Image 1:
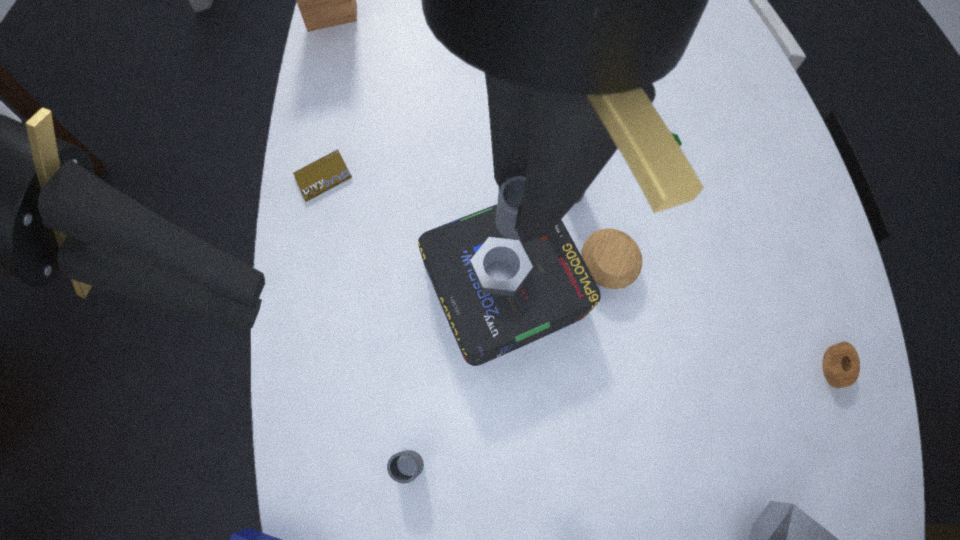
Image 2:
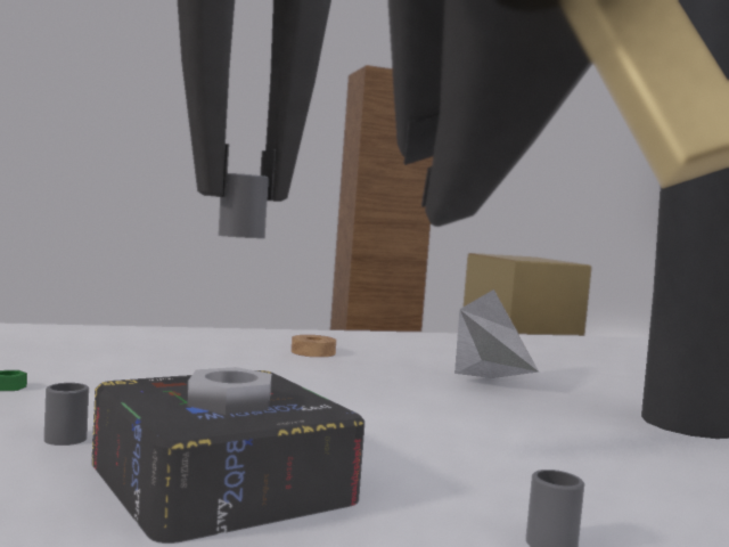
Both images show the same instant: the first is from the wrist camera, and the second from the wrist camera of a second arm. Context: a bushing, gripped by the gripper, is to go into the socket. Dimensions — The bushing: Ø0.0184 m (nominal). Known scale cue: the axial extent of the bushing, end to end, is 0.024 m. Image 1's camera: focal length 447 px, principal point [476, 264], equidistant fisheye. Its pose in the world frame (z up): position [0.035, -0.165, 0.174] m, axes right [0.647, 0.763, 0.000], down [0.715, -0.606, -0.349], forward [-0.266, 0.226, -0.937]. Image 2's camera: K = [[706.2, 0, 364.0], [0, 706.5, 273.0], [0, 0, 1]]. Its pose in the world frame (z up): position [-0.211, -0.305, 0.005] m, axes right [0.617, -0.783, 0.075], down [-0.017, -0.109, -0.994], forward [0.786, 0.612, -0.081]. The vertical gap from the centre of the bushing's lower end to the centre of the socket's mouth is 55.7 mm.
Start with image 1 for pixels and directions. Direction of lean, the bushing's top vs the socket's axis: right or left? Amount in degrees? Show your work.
Leading end at [515, 221]
20 mm back along its center line: [520, 199]
If it were straight, that would be at [519, 200]
The difference has a component of 0.4 px right
At about 2.44 px/mm, that's 0.4 / 2.44 = 0.2 mm
Its top leans asin(0.2 / 20) = 1° that way, so its leading end points left
Answer: Right, 1°
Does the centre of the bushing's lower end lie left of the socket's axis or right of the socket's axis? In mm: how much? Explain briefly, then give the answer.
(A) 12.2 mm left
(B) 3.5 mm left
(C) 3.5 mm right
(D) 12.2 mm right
Leading end at [515, 221], socket at [501, 263]
Gap along the axis ≈ 55.7 mm
Pushed straight in, it lands at [507, 264]
Its miss has a component of 6.2 px right
Scale that way ≈ 1.77 px/mm
Offset = 6.2 / 1.77 = 3.5 mm
Answer: C
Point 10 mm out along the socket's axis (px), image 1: [502, 257]
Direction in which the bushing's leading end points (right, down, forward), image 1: [-0.01, 0.36, 0.93]
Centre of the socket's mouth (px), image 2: [231, 376]
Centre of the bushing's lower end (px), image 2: [241, 236]
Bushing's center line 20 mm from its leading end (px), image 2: [244, 186]
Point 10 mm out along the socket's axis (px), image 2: [233, 352]
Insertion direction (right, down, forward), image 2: [-0.08, 0.99, 0.08]
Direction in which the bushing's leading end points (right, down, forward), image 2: [-0.07, 1.00, 0.07]
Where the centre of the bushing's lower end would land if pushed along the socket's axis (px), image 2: [233, 374]
